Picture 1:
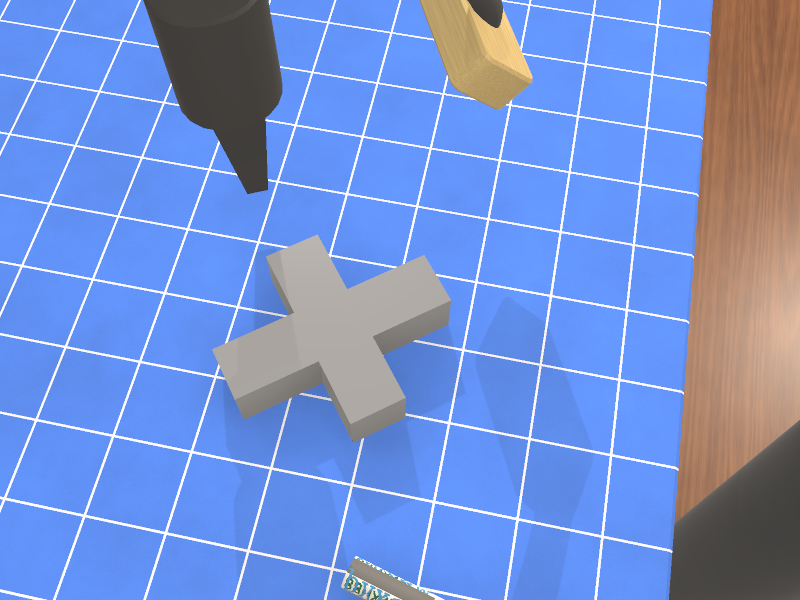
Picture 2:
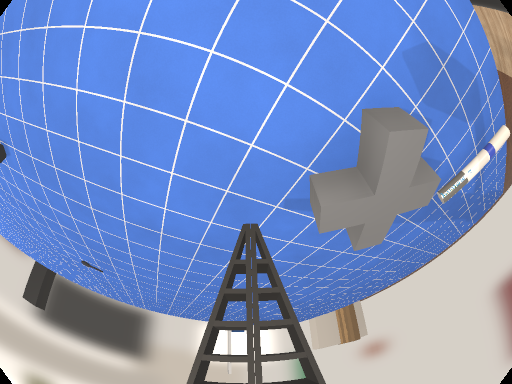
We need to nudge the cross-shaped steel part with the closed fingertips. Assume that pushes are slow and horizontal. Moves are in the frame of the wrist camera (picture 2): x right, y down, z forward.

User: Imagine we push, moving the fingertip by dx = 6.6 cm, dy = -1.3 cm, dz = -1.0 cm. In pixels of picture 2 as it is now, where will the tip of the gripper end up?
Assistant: (347, 209)

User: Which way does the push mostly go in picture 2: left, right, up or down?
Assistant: right

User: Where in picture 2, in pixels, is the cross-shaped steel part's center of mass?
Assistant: (378, 191)

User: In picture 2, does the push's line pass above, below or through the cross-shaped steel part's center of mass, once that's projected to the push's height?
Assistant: Through it

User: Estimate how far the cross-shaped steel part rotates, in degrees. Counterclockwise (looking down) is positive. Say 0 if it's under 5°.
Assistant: 0

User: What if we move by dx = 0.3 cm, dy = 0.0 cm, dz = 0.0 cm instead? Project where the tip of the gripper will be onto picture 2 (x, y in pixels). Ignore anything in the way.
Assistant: (254, 228)

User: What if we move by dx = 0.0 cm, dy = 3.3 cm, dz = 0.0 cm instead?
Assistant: (250, 272)
